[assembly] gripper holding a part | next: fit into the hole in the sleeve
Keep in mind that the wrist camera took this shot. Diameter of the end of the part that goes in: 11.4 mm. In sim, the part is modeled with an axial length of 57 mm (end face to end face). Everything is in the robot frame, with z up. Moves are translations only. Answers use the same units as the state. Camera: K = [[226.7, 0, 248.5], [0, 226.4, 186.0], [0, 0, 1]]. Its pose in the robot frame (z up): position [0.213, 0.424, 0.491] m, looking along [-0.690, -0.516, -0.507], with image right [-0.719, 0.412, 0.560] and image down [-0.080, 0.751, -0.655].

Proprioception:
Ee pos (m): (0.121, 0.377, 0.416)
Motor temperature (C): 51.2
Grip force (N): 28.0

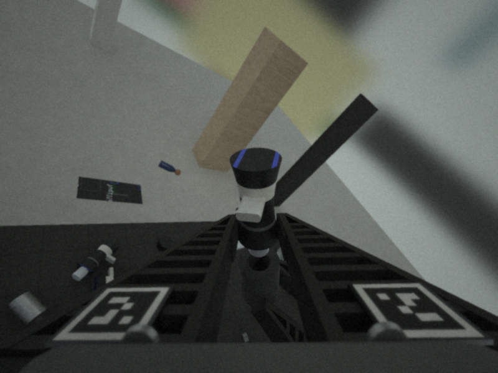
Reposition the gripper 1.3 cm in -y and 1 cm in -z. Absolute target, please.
(0.121, 0.364, 0.406)
